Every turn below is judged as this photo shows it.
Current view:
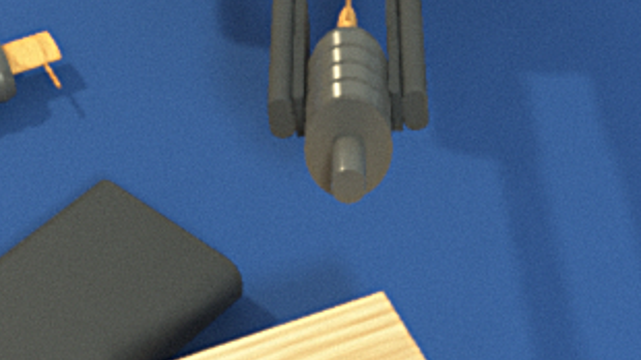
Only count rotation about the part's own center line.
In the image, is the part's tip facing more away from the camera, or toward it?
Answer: toward
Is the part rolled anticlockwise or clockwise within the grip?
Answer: clockwise
